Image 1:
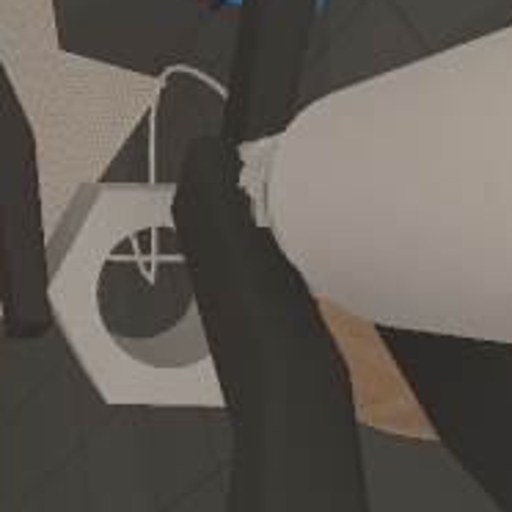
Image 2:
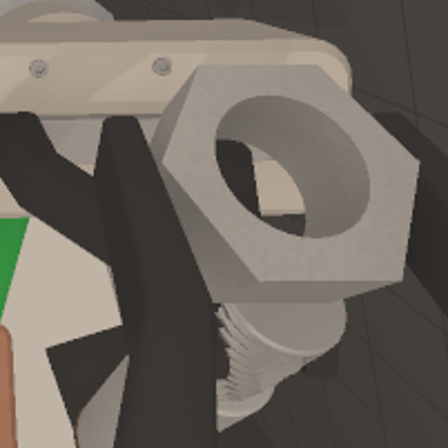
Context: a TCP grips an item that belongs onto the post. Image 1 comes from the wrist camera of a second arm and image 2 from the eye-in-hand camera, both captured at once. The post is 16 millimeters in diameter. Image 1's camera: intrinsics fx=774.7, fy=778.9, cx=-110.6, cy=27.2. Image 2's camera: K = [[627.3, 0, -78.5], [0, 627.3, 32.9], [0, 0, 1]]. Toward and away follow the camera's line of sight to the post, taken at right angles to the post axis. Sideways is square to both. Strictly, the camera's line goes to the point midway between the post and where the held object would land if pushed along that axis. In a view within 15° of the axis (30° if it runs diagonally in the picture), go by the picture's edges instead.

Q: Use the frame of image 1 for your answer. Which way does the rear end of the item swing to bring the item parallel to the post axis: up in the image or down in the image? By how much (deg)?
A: Down, 9 deg

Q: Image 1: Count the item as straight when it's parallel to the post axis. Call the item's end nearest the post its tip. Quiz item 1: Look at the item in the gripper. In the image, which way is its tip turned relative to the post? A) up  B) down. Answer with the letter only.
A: B

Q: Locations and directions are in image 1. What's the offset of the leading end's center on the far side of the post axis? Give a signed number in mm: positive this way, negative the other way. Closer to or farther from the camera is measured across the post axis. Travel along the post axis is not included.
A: -6.4

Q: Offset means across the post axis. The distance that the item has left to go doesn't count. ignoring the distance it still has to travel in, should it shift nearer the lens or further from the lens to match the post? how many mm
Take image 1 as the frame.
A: further from the lens, 6.4 mm

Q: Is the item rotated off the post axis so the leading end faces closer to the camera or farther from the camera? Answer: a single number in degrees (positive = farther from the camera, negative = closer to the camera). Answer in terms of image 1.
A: -2

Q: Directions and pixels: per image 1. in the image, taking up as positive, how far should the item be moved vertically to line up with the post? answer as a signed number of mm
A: +8.8 mm

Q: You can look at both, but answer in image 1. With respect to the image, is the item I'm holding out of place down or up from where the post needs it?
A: down
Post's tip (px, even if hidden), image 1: [239, 219]
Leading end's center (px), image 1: [165, 296]
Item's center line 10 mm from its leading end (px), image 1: [142, 280]
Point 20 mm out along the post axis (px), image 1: [178, 226]
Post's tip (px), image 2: [284, 291]
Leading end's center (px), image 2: [238, 199]
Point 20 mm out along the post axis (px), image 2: [359, 227]
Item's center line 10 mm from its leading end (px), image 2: [275, 173]
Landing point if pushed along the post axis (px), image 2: [216, 228]
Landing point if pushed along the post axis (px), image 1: [193, 300]

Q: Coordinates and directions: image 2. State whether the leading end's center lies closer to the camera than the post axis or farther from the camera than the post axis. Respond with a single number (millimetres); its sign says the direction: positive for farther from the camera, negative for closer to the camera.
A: 0.5
